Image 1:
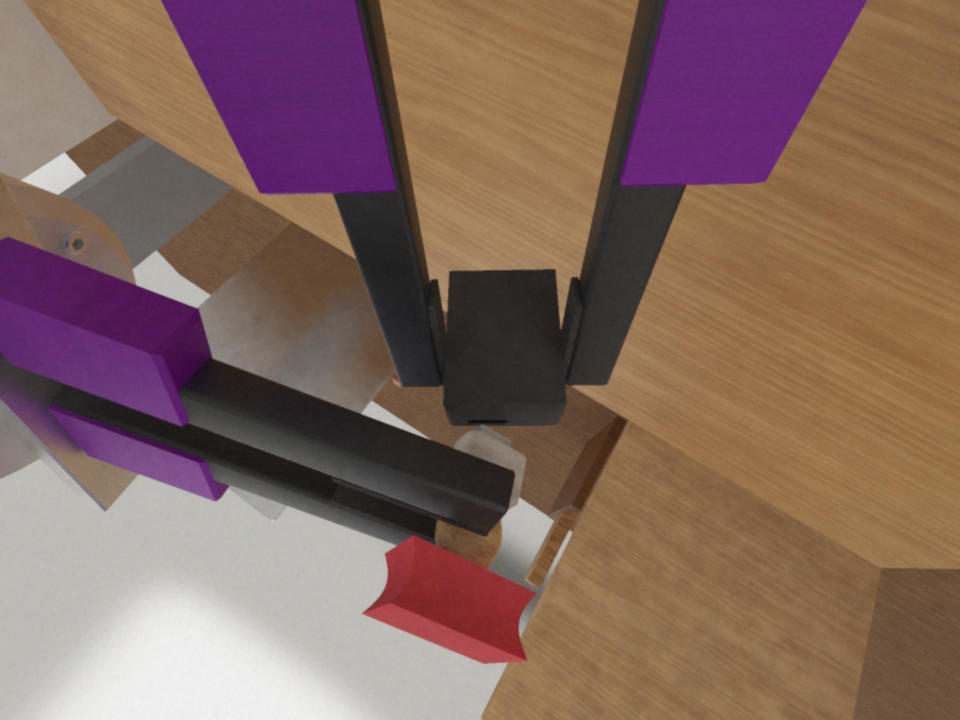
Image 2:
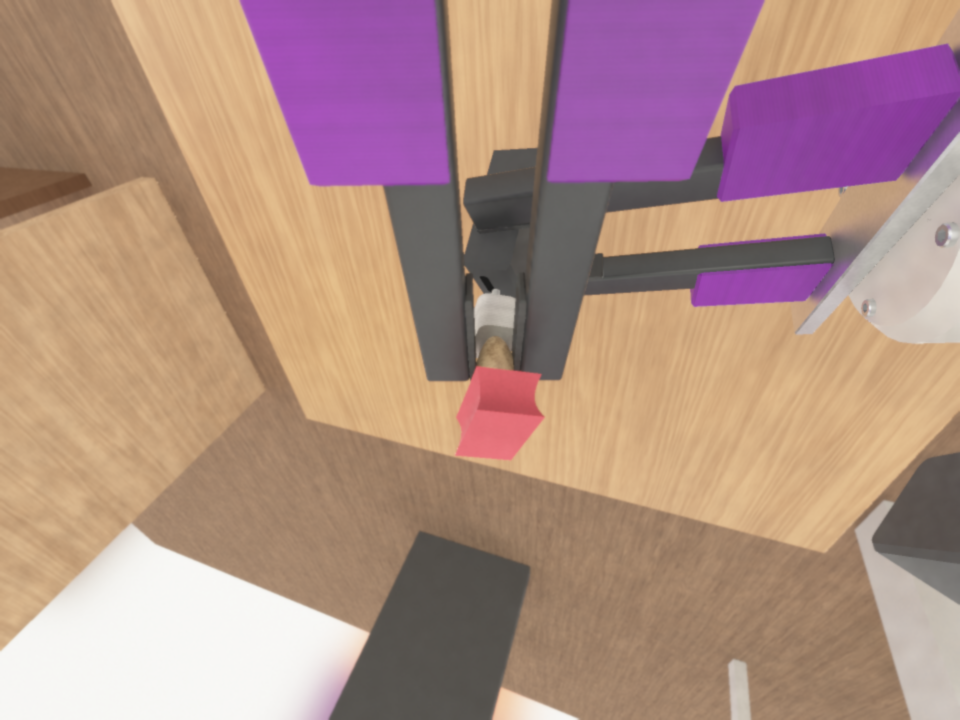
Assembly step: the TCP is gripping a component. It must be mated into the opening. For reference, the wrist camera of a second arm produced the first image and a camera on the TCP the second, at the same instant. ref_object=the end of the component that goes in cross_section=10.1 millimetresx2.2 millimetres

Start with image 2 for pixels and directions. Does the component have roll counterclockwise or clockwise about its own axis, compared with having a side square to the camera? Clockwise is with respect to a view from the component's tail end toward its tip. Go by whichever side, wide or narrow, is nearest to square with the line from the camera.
clockwise

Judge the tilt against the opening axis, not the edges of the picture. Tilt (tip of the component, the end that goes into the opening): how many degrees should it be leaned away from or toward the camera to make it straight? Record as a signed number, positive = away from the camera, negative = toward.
-19.6°

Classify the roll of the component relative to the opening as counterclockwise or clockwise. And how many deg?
30.0 degrees clockwise

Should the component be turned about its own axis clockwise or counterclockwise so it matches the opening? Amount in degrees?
30.0 degrees counterclockwise

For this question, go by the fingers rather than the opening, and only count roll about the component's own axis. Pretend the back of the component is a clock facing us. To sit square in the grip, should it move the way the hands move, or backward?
It should move backward, 13.9°.

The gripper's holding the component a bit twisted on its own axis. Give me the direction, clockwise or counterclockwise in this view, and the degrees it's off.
Clockwise, 13.9°

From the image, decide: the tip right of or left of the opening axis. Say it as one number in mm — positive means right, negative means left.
3

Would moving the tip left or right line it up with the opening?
left

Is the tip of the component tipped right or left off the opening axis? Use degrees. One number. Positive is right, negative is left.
-11.5

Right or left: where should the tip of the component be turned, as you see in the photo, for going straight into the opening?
right
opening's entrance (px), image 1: [487, 421]
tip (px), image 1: [494, 434]
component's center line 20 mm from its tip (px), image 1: [476, 505]
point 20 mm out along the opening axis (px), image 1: [487, 500]
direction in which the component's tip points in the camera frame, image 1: [0.24, -0.70, 0.68]
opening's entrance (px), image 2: [488, 284]
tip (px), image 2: [492, 299]
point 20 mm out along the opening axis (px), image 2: [472, 344]
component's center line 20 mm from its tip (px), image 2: [493, 352]
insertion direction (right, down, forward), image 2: [0.24, -0.94, 0.26]
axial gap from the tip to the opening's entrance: 4 mm
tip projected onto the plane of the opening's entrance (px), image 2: [495, 288]
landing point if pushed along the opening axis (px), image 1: [494, 419]
